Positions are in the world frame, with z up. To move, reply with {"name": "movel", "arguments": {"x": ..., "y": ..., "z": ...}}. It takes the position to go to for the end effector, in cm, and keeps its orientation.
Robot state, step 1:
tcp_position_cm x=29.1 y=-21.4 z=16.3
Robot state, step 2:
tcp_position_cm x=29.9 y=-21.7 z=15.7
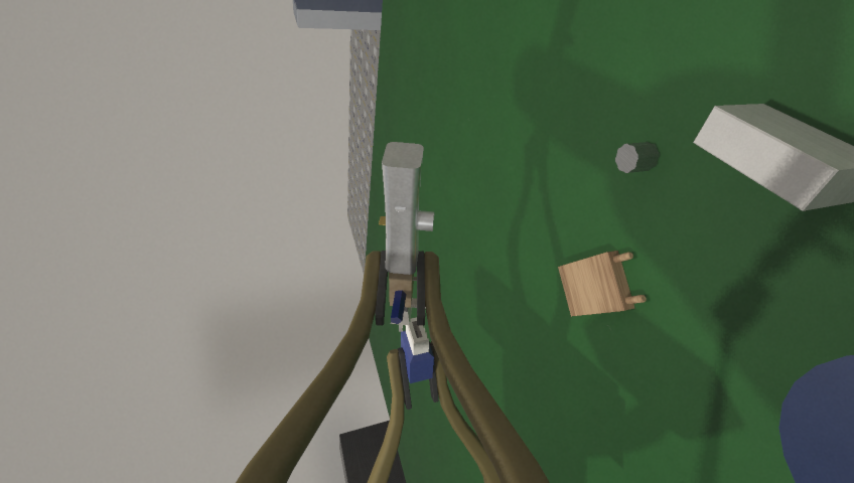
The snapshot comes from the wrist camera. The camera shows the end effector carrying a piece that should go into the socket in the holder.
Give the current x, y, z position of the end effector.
x=29.9 y=-21.7 z=15.7
